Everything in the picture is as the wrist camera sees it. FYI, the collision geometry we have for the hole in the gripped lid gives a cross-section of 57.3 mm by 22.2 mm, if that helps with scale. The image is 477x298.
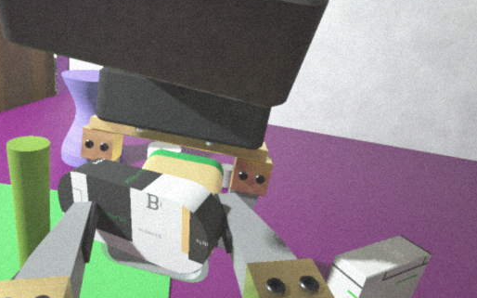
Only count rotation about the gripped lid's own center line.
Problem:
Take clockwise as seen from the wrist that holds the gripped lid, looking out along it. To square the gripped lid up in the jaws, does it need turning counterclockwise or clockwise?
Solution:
Counterclockwise
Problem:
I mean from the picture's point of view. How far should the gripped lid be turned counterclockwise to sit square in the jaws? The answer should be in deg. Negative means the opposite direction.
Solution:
2.0
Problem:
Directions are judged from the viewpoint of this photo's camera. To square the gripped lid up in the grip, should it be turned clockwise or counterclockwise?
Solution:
Counterclockwise
